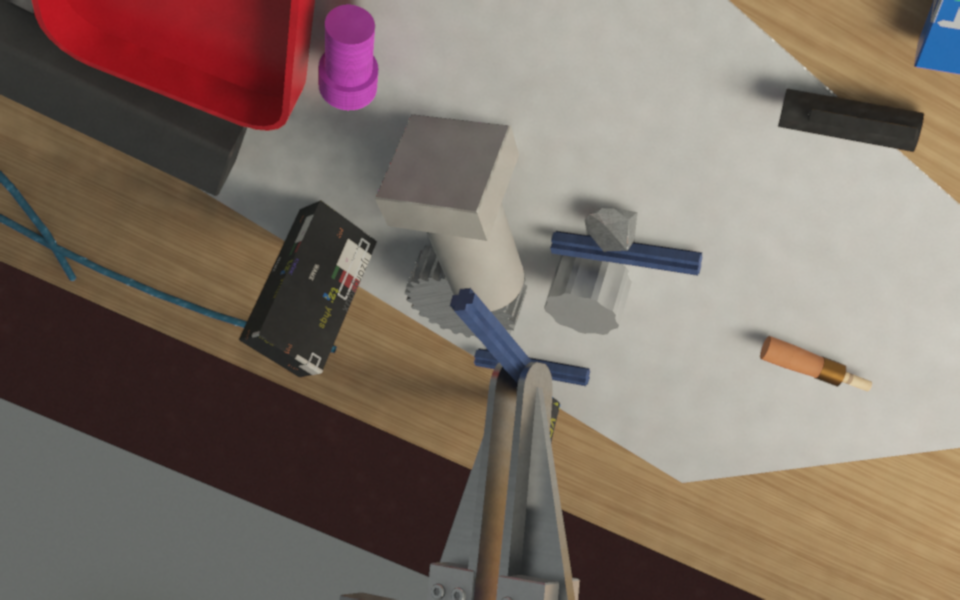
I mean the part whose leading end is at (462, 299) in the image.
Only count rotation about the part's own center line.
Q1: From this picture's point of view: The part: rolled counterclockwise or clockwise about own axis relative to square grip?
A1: Counterclockwise
